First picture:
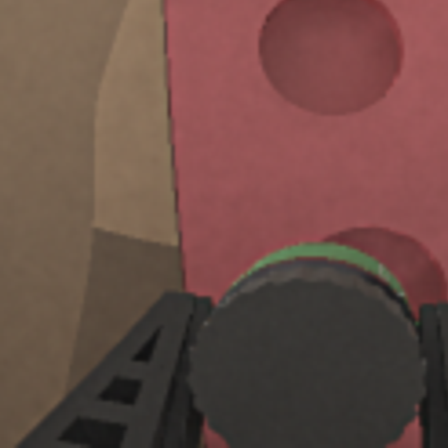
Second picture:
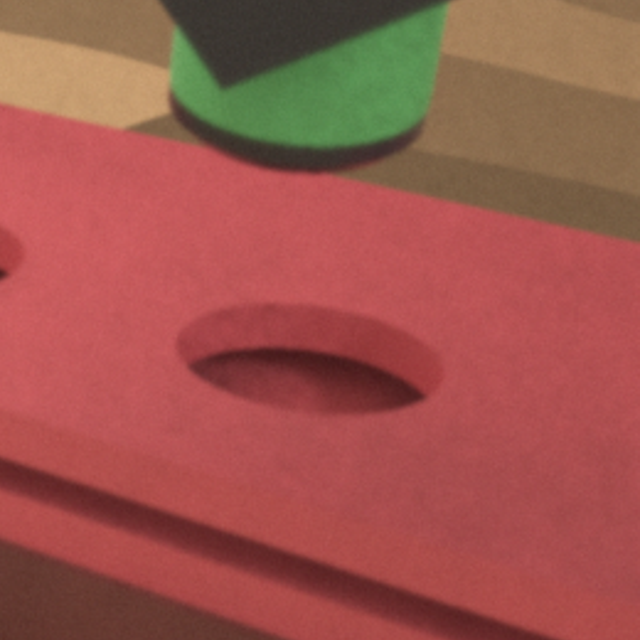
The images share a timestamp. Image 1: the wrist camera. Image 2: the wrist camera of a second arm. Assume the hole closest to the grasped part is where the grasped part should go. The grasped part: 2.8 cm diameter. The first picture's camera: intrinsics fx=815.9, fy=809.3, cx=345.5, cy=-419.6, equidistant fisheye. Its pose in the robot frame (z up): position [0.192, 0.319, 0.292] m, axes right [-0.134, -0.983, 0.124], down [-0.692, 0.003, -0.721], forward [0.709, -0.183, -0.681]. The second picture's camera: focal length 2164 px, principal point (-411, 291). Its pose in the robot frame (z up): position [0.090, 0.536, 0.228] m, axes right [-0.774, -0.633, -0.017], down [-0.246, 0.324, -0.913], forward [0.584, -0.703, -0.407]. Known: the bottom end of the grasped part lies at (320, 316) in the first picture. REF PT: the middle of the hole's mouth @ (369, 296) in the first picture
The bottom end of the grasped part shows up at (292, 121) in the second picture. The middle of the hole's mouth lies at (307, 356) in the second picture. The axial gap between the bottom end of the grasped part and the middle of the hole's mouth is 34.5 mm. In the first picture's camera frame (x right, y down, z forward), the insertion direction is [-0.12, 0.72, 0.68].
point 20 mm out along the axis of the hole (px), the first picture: (386, 303)
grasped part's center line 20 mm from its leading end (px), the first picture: (315, 340)
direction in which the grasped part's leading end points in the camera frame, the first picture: [0.01, 0.66, 0.75]
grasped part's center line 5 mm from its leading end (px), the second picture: (298, 82)
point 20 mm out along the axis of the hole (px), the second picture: (327, 206)
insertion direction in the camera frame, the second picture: [0.02, 0.91, 0.41]
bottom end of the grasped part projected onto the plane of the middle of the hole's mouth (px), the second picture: (259, 392)
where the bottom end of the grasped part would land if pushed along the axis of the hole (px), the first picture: (303, 302)
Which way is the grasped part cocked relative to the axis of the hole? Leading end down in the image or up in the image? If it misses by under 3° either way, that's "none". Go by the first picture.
up
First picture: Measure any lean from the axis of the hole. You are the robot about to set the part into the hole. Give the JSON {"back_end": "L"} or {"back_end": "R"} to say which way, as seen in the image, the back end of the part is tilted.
{"back_end": "L"}
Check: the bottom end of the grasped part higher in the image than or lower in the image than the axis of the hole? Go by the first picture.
lower
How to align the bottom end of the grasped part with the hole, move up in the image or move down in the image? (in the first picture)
up
